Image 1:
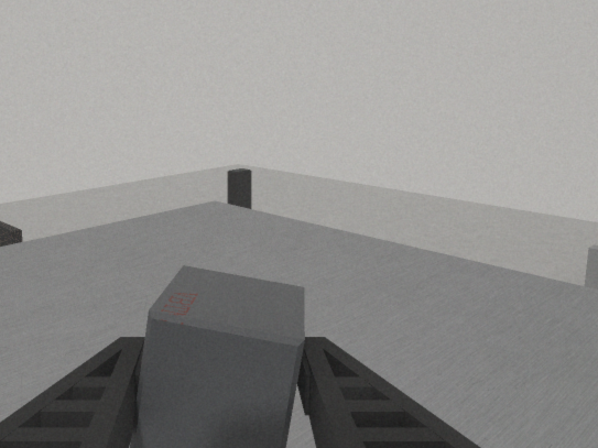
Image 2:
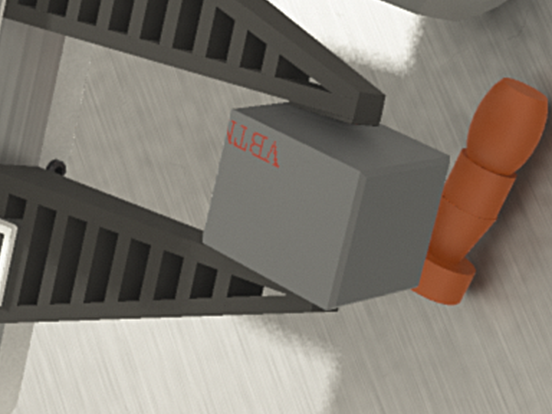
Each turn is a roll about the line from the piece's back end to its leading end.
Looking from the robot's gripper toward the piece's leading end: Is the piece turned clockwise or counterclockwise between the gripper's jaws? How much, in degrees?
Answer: 9 degrees clockwise
